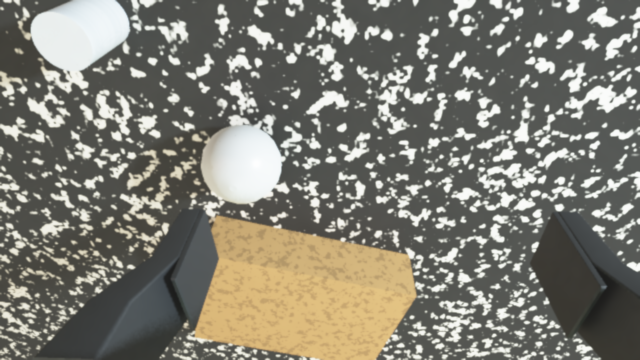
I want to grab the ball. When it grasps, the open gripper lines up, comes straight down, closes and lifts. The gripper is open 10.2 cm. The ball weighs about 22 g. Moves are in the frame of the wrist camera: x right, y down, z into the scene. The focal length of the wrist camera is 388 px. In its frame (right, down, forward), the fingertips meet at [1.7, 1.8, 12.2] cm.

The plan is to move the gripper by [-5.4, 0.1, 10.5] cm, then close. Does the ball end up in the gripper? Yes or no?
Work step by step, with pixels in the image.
Open fingertips: [171, 210] and [343, 211]
Their height above the table: 2.0 cm
Way in: clear.
Between the pads: nothing. They close 0.2 cm to the side of it.
Answer: No

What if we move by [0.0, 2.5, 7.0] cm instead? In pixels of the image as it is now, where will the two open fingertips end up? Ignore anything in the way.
[251, 265] and [458, 268]

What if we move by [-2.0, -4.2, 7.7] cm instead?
[215, 133] and [413, 133]

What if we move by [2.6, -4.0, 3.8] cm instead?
[299, 126] and [549, 125]

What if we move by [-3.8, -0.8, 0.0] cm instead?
[96, 210] and [417, 212]

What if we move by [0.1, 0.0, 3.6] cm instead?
[239, 222] and [490, 225]

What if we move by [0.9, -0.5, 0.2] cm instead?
[243, 219] and [565, 222]

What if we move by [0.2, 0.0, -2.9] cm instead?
[187, 251] and [617, 257]

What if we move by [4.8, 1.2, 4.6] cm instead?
[352, 248] and [593, 251]
